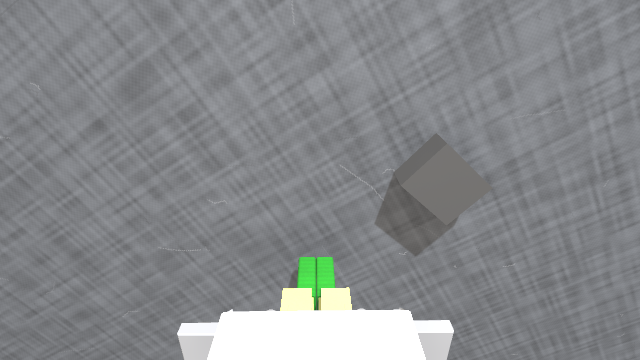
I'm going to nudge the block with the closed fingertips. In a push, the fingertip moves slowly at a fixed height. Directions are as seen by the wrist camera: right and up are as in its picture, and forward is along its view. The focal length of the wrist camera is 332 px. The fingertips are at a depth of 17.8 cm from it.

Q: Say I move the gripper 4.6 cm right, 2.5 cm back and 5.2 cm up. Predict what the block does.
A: It slides, and turns clockwise by about 45° (seen from above).
